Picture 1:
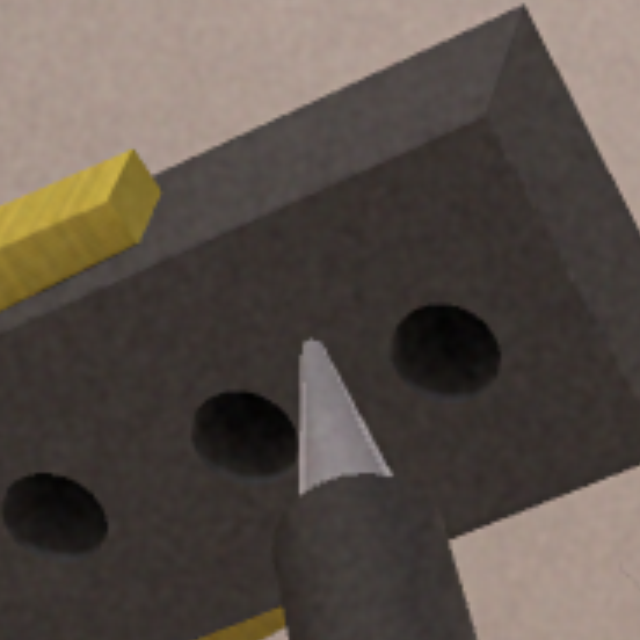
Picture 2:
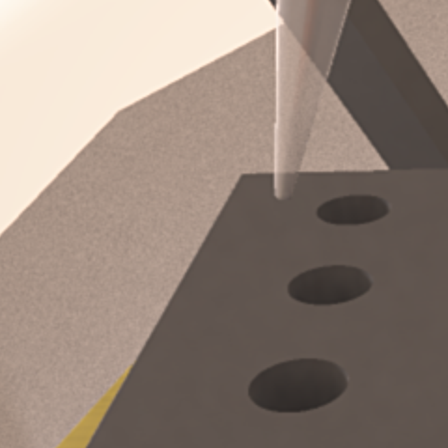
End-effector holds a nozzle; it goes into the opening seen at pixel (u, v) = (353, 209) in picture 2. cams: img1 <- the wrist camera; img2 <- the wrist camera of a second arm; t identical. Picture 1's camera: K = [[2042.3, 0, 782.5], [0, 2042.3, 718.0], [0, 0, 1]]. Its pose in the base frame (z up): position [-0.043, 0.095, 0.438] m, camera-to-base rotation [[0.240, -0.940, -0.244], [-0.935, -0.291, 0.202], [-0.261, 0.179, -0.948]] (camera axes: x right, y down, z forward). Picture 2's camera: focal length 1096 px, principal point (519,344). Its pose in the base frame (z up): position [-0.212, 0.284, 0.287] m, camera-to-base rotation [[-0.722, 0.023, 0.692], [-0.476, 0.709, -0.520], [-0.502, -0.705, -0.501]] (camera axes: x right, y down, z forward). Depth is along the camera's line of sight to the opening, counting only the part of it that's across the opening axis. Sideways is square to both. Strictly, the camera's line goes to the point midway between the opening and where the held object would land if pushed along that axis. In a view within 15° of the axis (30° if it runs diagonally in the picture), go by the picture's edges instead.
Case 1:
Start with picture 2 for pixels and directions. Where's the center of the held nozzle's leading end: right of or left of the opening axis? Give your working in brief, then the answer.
Leading end at (282,197), opening at (353,209)
Gap along the axis ≈ 6.7 mm
Pushed straight in, it lands at (288,237)
Its miss has a component of 68.2 px left
Scale that way ≈ 6.37 px/mm
Offset = 68.2 / 6.37 = 10.7 mm
Answer: left
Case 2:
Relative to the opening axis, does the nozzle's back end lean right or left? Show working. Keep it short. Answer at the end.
Leading end at (282,197)
20 mm back along its center line: (302,65)
If it were straight, that would be at (263,67)
The difference has a component of 38.8 px right
At about 7.03 px/mm, that's 38.8 / 7.03 = 5.5 mm
Its back end leans asin(5.5 / 20) = 16° that way, so its leading end points left
Answer: right
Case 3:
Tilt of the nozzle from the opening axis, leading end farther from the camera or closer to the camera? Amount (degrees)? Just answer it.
10° closer
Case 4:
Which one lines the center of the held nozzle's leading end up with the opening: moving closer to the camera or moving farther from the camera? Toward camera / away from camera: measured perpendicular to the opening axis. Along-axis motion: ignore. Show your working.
Picture 2: leading end at (282,197), opening at (353,209)
Picture 1: leading end at (312,349), opening at (445,354)
Let g be the gap along the axis, d the offset away from picture 2's camera, and s the offset to the right in picture 2
s ≈ -10.7 mm
In picture 2 it looks 2.8 mm out along the axis: 0.92 g + 0.4 d + 0.01 s = 2.8
In picture 1 it looks 4.0 mm out along the axis: 0.46 g - 0.74 d + 0.49 s = 4.0
Solving: g = 6.8 mm, d = -8.3 mm
Answer: farther
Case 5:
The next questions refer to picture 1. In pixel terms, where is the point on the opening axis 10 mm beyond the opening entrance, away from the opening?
(432,396)
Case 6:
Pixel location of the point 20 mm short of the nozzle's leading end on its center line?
(338,455)
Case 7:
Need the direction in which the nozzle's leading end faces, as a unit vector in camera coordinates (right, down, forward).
[-0.29, -0.66, 0.69]
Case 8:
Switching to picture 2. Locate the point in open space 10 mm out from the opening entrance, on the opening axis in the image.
(347,151)
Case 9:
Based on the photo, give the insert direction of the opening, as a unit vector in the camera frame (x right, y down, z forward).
[0.03, 0.86, 0.51]
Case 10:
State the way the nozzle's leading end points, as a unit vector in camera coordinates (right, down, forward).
[-0.21, 0.93, 0.30]
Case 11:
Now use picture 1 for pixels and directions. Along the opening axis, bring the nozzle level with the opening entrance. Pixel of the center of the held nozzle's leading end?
(324,321)
